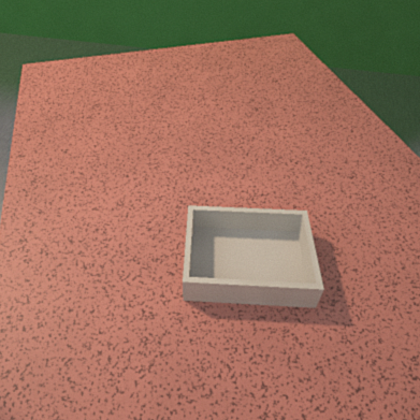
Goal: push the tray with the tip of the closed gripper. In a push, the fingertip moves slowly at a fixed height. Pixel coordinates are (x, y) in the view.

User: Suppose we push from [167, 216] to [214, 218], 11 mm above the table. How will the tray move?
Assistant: It slides, and turns clockwise by about 15° (seen from above).
